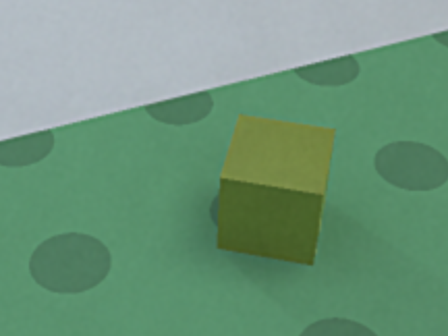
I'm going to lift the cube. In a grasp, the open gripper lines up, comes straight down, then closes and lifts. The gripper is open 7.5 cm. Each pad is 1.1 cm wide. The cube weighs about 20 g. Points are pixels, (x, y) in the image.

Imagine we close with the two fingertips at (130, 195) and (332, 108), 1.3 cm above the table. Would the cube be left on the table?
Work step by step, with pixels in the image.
Way in: clear.
The fingers overlap it by 1.5 cm from their tips.
They only catch its edge, so the first finger pushes it aside.
Answer: Yes.
